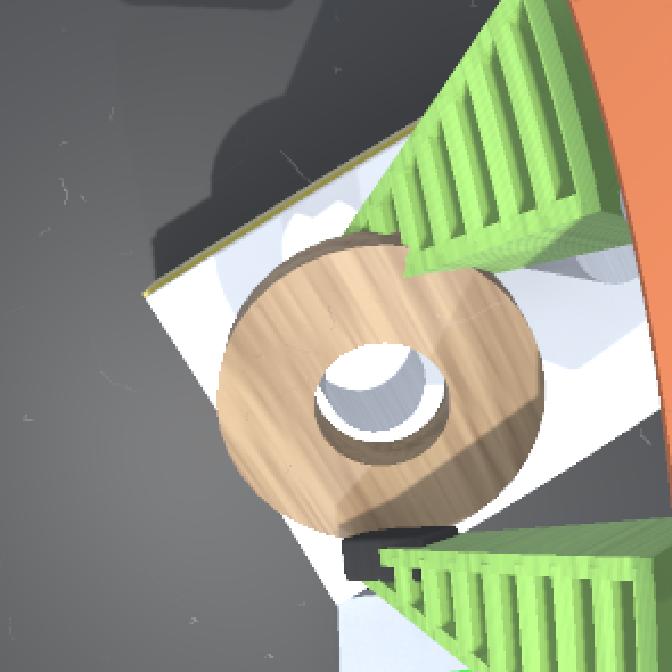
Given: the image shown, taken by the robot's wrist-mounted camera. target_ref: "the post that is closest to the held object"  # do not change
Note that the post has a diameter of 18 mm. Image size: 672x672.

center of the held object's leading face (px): [379, 384]
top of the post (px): [375, 382]
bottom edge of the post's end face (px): [372, 432]
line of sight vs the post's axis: 15 degrees

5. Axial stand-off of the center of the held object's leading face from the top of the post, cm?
Hard to tell when looking along the axis: probably 1.30 to 2.90 cm. A side view would settle it.
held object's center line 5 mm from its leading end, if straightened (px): [386, 391]
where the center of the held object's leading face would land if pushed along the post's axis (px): [357, 362]

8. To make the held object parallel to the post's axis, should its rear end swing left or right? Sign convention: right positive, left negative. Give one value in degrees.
6

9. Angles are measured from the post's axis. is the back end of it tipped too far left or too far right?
left

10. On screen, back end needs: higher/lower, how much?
Higher, 16°

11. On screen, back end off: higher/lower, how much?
Lower, 16°

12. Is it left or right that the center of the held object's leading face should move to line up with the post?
right

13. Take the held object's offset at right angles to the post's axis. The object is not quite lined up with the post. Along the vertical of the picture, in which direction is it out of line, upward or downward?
Upward

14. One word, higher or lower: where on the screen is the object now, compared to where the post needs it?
higher
